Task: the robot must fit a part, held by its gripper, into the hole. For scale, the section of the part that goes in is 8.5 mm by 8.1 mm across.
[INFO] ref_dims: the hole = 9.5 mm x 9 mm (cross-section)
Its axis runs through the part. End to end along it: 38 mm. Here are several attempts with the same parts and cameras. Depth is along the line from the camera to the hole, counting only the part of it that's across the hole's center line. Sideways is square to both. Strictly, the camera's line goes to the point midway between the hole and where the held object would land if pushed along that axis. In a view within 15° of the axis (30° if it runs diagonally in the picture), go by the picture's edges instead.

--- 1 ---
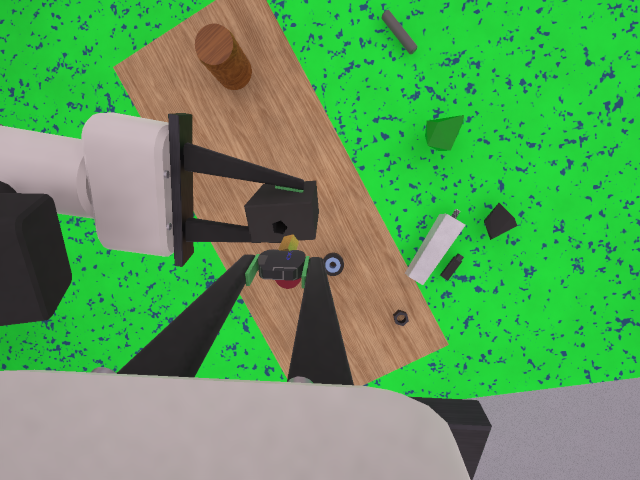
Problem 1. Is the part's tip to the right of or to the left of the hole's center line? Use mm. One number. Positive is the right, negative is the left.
8.8

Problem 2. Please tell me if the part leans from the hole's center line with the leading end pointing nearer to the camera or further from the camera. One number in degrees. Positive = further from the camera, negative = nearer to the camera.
3

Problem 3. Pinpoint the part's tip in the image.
(290, 241)

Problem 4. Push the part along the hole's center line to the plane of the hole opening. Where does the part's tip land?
(296, 223)

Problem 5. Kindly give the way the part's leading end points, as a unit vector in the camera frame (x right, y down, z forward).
[0.03, -0.37, 0.93]

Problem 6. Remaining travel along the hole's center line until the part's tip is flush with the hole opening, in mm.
25.5 mm

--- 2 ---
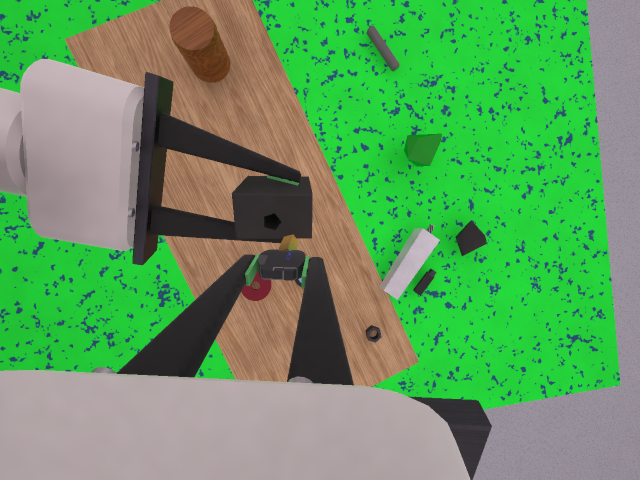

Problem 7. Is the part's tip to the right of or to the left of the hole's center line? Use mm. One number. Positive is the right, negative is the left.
11.4

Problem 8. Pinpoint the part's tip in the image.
(290, 241)

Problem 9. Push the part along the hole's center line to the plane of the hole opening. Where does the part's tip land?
(290, 238)

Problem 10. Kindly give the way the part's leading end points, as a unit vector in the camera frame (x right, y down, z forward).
[0.03, -0.37, 0.93]

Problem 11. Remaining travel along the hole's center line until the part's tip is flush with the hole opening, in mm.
3.9 mm

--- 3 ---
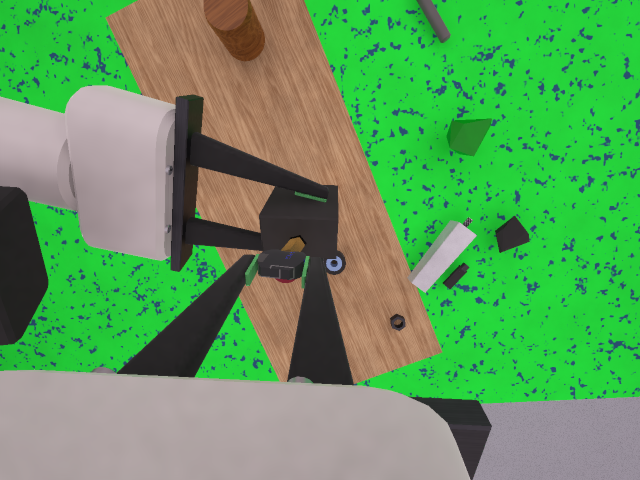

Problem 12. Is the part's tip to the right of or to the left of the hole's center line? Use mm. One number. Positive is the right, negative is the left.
0.1

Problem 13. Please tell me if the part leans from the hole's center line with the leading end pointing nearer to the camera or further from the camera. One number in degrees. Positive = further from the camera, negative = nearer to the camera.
9

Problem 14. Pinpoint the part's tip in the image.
(297, 244)

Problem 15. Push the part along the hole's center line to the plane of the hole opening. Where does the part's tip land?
(297, 243)

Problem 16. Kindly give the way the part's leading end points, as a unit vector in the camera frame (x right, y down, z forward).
[0.16, -0.31, 0.94]

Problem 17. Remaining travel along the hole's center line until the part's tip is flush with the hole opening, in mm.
1.1 mm

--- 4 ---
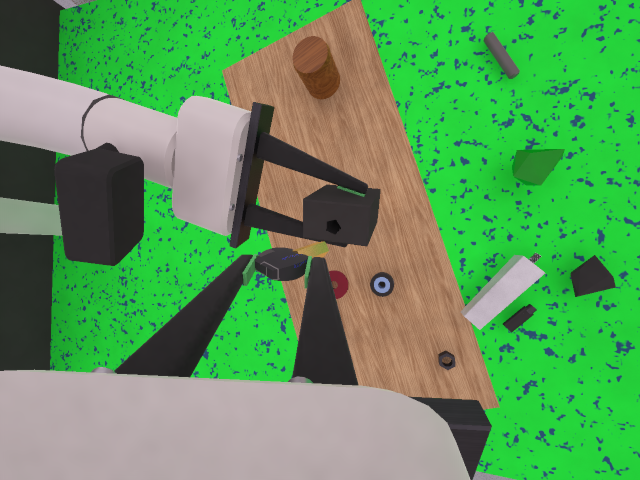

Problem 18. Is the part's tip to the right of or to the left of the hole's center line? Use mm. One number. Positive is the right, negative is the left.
2.2

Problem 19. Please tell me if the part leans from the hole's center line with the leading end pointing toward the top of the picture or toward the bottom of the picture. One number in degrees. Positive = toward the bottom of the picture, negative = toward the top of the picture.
2

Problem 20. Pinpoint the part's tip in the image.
(323, 248)

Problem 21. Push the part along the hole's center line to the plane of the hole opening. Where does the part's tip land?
(336, 230)

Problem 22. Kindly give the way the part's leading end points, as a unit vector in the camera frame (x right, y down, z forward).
[0.68, -0.23, 0.70]

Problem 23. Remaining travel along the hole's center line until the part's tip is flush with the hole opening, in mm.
28.7 mm

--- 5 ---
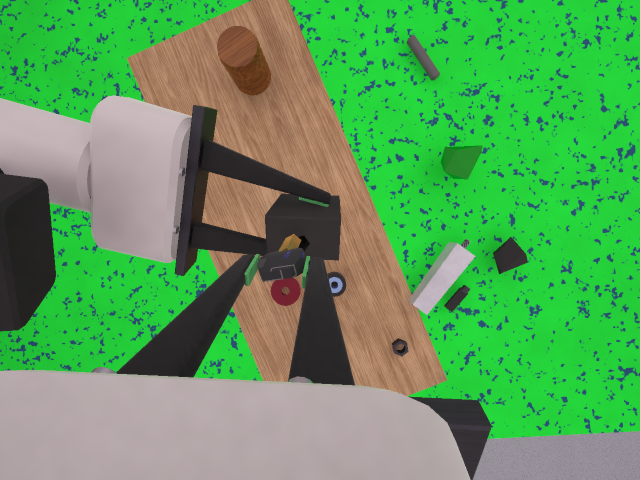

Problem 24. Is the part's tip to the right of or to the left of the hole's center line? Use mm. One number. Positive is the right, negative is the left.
-4.3

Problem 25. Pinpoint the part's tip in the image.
(293, 241)

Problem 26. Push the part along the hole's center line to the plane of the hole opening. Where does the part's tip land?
(294, 237)

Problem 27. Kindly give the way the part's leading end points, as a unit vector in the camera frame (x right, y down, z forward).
[0.09, -0.37, 0.92]

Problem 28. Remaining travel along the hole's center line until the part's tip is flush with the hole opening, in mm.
5.1 mm

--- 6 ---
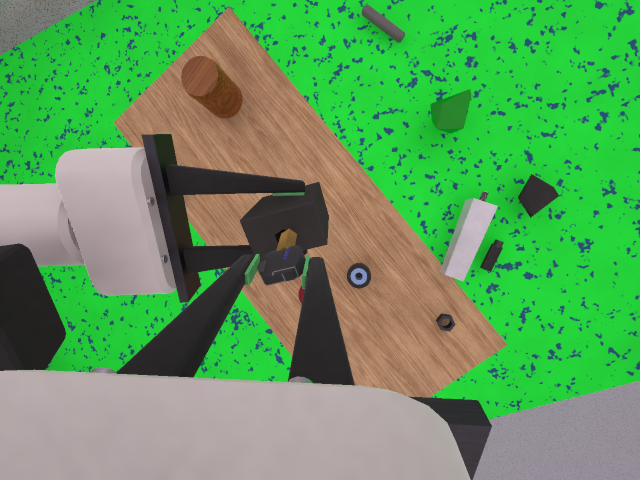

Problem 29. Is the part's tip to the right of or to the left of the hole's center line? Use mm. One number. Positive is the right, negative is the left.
2.3

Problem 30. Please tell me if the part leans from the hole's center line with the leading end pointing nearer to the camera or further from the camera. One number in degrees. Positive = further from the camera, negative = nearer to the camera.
-6

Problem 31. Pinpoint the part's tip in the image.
(289, 235)

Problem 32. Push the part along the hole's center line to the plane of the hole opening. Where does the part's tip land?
(289, 235)

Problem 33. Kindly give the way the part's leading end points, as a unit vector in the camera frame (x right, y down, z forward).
[0.01, -0.49, 0.87]

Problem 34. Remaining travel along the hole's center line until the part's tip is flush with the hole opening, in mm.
0.7 mm

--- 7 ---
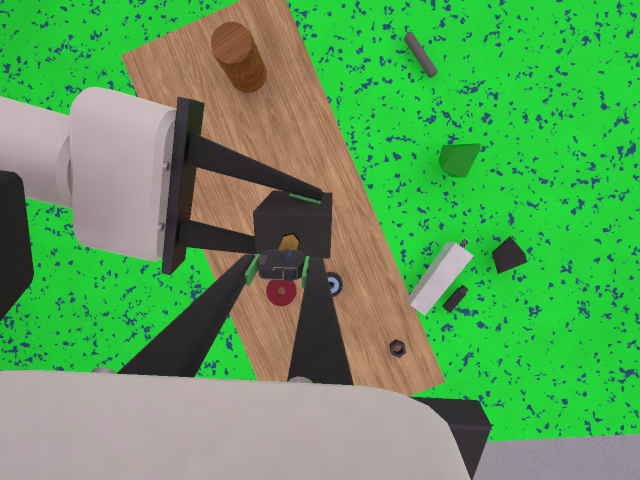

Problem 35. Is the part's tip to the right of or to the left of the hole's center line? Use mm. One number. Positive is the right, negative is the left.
0.0

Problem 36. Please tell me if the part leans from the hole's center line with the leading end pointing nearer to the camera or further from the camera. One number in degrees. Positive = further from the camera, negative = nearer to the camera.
0

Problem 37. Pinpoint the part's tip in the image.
(290, 241)

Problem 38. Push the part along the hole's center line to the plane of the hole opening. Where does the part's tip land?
(290, 241)

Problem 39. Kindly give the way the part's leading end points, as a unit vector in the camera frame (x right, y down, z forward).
[0.03, -0.37, 0.93]

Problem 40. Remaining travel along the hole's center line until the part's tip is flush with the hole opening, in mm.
0.1 mm

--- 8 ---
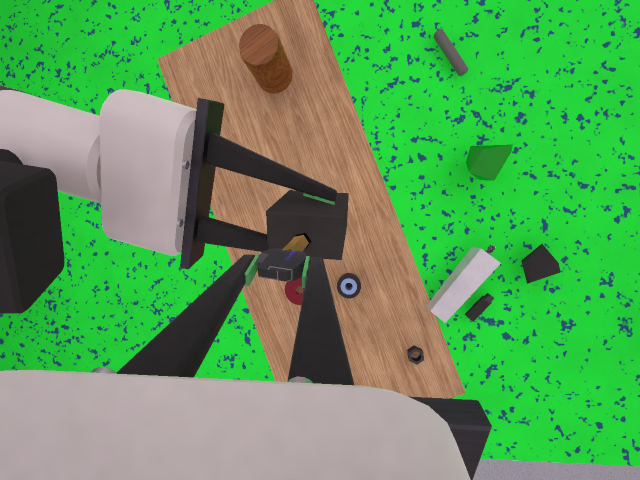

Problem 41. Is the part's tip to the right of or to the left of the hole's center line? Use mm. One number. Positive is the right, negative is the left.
-0.3

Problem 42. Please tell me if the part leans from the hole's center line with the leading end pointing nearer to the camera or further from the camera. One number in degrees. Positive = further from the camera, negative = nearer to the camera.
-3

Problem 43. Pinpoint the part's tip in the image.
(301, 241)

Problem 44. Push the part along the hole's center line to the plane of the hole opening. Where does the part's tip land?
(301, 240)

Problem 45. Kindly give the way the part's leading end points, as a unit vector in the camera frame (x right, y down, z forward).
[0.25, -0.36, 0.90]

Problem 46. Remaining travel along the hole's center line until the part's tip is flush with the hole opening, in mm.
1.3 mm
